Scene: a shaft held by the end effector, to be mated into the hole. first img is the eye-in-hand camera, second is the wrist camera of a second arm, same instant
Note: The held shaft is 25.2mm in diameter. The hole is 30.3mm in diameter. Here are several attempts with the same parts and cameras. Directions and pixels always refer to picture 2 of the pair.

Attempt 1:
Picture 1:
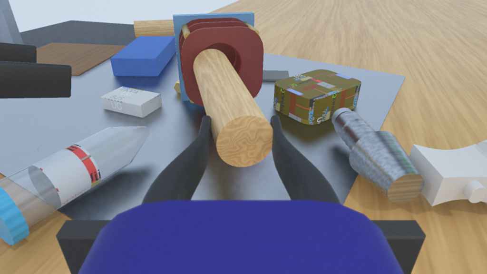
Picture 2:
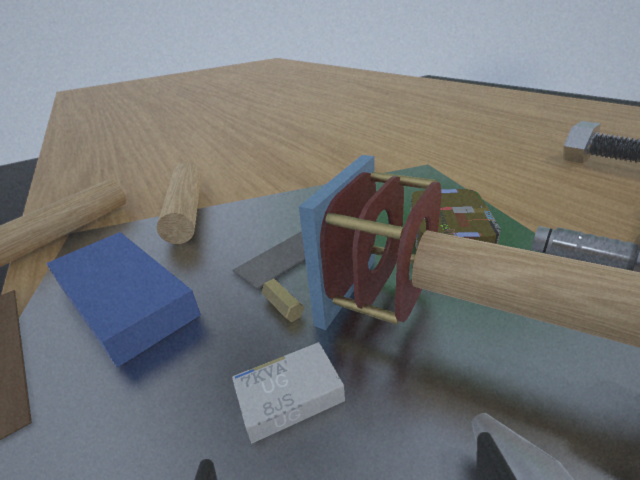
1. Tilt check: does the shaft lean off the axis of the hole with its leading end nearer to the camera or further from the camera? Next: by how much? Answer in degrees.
0°
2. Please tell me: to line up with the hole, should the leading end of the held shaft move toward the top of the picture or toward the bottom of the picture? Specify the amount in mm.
up, 3.7 mm
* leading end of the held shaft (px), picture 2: x=421, y=258
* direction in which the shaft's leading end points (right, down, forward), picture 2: [-0.86, -0.21, 0.46]

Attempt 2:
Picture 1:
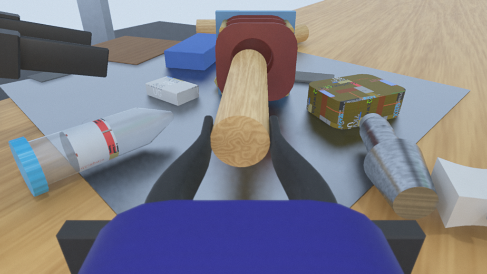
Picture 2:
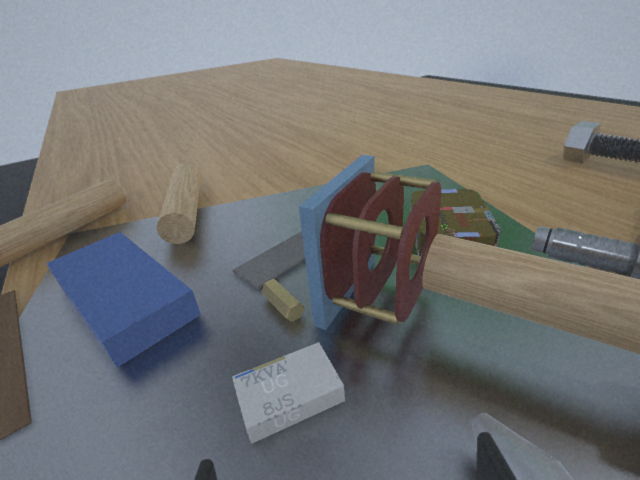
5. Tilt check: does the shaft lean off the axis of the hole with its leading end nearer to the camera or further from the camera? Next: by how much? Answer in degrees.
further, 2°
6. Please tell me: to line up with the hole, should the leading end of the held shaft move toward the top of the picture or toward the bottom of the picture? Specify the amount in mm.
up, 3.8 mm
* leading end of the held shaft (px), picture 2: x=432, y=261
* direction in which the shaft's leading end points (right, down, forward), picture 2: [-0.84, -0.24, 0.48]

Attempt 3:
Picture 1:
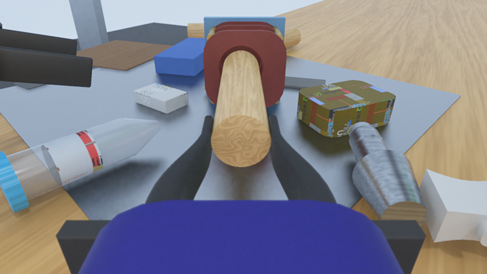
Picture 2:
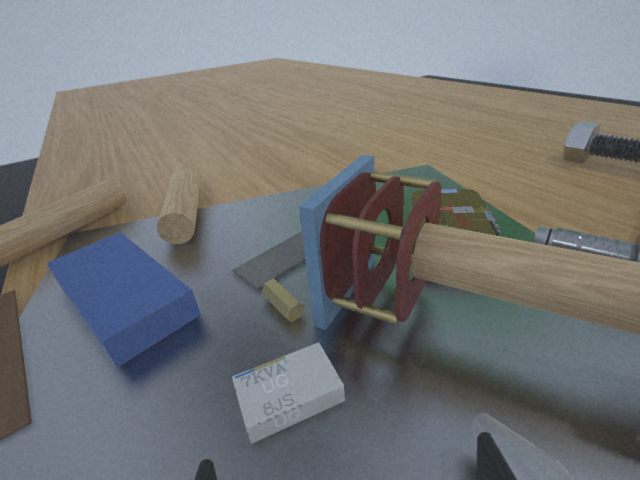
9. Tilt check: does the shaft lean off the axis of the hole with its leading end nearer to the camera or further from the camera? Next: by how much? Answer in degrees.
0°
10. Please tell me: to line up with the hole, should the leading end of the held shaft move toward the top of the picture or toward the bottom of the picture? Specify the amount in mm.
0.0 mm
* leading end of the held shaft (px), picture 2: x=421, y=250
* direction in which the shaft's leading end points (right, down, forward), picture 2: [-0.86, -0.21, 0.46]

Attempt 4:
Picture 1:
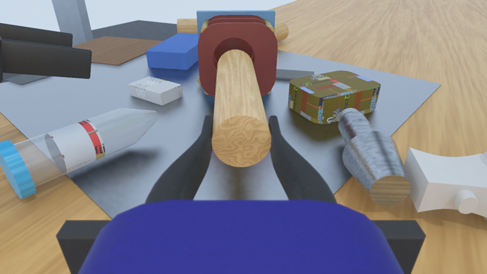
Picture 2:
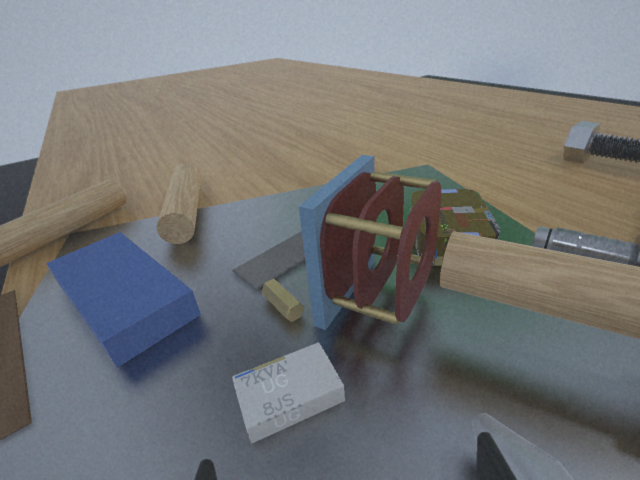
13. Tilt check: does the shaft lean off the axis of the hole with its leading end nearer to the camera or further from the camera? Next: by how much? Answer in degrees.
0°
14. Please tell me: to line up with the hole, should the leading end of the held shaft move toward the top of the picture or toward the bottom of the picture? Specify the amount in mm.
up, 1.4 mm
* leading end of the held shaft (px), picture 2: x=447, y=259
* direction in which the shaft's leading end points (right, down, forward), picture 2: [-0.86, -0.21, 0.46]

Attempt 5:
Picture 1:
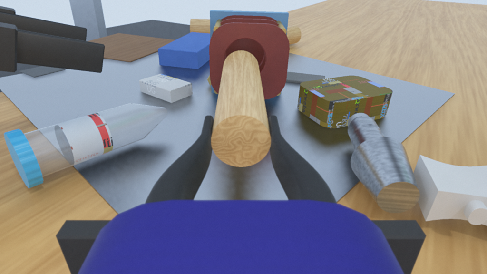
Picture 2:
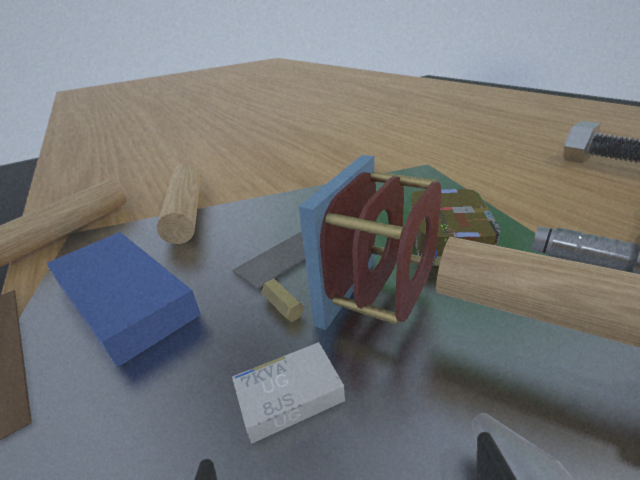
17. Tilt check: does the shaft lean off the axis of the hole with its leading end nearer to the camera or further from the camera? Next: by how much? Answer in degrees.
0°
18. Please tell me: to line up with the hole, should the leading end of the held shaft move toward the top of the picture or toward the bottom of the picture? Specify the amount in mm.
up, 4.1 mm
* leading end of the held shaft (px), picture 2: x=444, y=264
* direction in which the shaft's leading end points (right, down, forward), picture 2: [-0.86, -0.21, 0.46]
